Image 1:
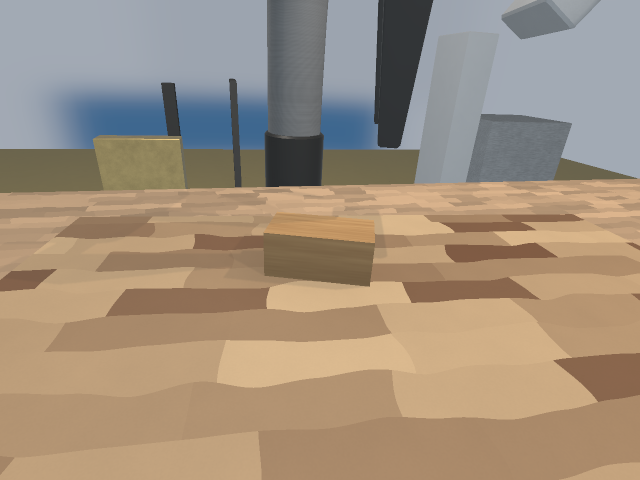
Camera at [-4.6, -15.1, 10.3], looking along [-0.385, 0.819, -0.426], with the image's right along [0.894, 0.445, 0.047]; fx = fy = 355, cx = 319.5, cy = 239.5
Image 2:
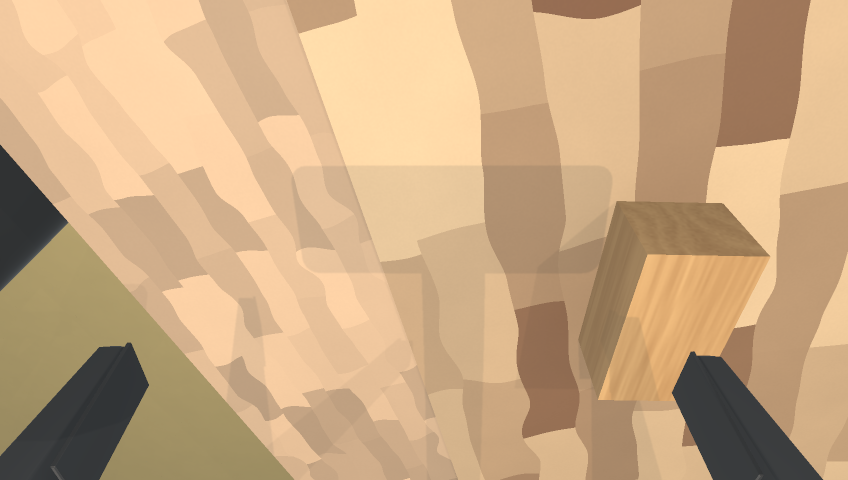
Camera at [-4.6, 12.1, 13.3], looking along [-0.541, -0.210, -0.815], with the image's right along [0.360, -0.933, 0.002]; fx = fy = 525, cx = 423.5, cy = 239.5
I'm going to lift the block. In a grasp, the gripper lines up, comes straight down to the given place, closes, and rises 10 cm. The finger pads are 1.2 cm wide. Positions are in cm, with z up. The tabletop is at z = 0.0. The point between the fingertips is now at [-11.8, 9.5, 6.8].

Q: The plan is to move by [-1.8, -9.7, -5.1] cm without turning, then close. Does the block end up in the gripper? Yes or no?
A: Yes

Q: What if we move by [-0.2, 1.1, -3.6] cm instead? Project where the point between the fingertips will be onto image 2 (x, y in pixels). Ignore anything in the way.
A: [368, 245]

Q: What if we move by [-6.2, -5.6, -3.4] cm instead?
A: [509, 448]
